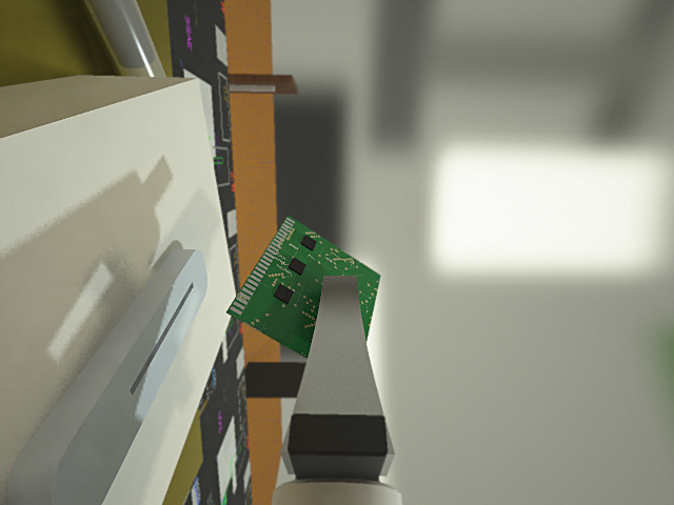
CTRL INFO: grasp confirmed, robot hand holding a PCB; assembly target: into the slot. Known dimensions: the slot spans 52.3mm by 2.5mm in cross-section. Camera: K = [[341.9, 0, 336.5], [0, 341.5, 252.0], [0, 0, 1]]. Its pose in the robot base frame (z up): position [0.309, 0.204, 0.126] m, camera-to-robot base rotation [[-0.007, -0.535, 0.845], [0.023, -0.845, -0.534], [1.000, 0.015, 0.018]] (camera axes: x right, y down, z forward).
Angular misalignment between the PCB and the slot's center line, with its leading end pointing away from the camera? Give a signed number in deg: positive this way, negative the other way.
-15

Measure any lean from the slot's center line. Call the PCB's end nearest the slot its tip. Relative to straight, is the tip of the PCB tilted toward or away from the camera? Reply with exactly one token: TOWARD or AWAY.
TOWARD
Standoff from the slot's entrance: 34 mm
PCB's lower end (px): (261, 256)
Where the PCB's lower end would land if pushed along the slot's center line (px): (163, 254)

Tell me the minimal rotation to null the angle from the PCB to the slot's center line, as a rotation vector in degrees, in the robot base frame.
[-32, 8, 0]
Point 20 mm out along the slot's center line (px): (223, 329)

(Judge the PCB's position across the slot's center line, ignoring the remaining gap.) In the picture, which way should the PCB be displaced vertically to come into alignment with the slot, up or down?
Down

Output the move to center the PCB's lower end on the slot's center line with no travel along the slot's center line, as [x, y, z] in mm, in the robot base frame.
[-10.9, -24.6, 0.0]

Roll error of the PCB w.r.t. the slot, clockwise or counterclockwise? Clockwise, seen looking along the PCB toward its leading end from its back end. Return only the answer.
Counterclockwise

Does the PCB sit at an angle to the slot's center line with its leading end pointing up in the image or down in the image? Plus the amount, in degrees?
Up, 30°

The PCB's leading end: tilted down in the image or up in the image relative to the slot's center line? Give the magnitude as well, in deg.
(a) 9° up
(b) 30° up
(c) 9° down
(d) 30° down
b
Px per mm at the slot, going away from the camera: 1.3

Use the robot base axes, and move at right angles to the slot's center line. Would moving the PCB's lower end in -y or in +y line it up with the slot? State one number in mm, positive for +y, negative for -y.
-25
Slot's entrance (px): (167, 328)

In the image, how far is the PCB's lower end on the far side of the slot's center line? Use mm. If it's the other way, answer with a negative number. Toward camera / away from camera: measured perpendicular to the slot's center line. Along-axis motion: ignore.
-7

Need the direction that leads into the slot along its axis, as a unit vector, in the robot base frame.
[0.00, 0.00, -1.00]
